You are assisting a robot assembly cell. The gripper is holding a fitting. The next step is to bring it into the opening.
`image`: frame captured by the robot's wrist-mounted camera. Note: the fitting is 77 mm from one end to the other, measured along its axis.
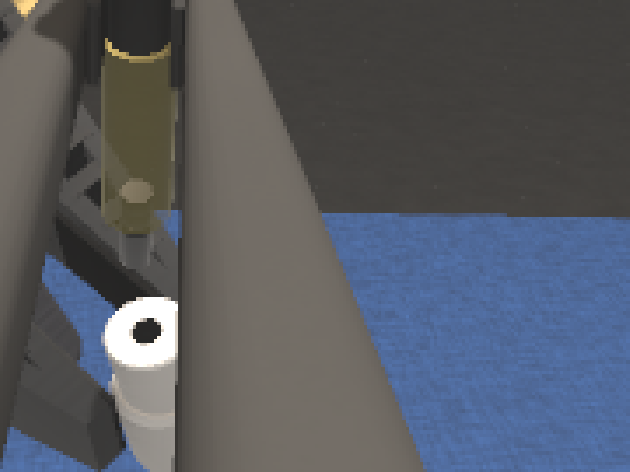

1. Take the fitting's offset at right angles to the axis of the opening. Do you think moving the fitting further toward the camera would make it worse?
Yes
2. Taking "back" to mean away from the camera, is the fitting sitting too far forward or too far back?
too far forward
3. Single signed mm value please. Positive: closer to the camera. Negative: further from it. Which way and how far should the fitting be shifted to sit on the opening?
-1.1
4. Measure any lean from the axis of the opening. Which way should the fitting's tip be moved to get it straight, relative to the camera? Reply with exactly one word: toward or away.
toward
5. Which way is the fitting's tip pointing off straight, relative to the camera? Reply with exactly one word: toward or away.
away
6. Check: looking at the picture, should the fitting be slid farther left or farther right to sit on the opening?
Farther left
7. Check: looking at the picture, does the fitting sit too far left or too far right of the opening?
Too far right
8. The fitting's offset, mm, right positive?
1.6 mm
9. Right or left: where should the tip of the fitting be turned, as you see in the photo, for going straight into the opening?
right
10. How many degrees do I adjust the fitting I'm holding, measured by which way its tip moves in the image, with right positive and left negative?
13°
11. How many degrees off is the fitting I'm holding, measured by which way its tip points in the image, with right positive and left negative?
-13°
